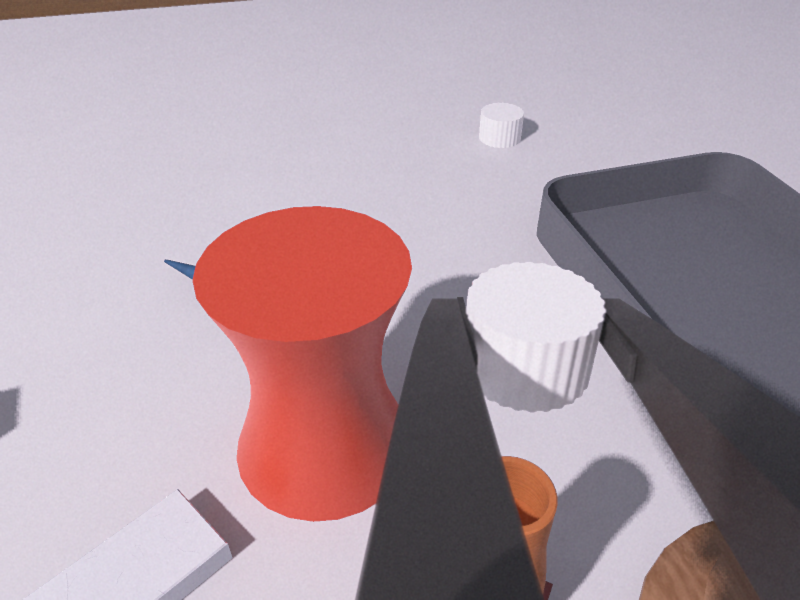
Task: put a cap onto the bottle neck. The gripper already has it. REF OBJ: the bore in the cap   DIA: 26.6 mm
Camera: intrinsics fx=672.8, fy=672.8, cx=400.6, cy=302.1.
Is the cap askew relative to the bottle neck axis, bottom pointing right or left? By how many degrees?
right, 1°

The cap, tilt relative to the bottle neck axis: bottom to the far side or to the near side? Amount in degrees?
near side, 4°

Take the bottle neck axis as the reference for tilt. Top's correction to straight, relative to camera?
4° toward the camera.

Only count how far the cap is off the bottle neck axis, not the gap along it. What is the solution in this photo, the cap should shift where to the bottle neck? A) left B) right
B

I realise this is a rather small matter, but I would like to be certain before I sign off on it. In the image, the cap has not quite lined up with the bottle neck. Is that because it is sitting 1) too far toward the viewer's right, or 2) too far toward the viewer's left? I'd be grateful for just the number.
2

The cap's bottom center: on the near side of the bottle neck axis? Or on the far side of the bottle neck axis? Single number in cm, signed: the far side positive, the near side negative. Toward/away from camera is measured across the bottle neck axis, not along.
+0.82

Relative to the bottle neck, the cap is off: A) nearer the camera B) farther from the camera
B

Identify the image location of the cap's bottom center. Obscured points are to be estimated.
(525, 366)

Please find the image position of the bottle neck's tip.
(511, 492)

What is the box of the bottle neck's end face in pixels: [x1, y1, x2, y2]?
[467, 456, 555, 532]

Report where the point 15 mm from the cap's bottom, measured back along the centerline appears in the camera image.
(533, 317)

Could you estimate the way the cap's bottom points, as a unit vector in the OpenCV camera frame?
[0.00, 0.80, 0.60]

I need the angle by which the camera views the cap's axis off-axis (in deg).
48°

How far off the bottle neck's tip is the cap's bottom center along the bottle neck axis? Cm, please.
4.03 cm

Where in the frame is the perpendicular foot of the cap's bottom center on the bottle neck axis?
(530, 393)

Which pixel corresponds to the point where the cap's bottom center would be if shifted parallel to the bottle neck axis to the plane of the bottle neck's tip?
(508, 466)
